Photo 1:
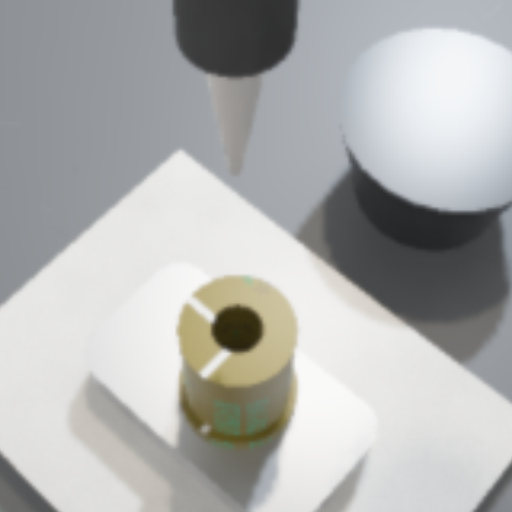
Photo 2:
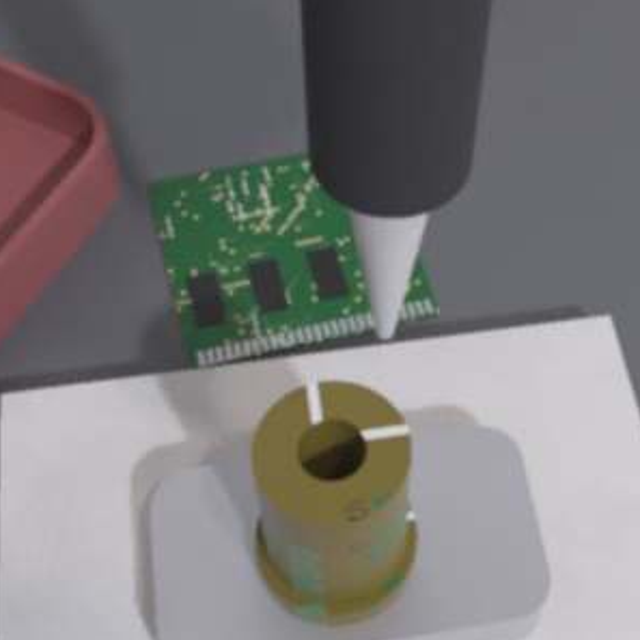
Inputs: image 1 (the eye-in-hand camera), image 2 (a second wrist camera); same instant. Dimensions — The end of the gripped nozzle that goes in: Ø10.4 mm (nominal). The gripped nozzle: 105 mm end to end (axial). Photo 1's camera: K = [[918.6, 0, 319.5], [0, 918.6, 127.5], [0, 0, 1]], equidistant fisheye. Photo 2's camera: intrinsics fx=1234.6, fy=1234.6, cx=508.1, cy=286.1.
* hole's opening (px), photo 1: (237, 328)
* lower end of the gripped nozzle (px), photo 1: (235, 170)
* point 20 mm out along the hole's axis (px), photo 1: (237, 286)
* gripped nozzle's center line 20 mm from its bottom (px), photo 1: (235, 96)
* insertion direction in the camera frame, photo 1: [-0.08, 0.58, 0.81]
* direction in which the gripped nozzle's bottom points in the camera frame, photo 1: [-0.07, 0.59, 0.80]
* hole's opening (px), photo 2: (332, 449)
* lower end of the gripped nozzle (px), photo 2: (384, 331)
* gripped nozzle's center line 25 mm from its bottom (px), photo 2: (389, 210)
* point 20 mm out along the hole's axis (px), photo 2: (328, 386)
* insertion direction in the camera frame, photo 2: [-0.09, 0.56, 0.83]
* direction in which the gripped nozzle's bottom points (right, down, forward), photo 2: [-0.10, 0.55, 0.83]
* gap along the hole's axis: 44 mm
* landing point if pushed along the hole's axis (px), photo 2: (381, 483)
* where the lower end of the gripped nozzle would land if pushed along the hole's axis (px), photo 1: (235, 286)

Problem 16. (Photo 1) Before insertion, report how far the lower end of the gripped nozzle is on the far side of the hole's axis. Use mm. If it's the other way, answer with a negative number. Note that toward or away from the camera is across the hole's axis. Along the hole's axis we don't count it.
10

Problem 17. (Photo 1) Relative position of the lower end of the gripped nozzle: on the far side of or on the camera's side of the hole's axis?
far side
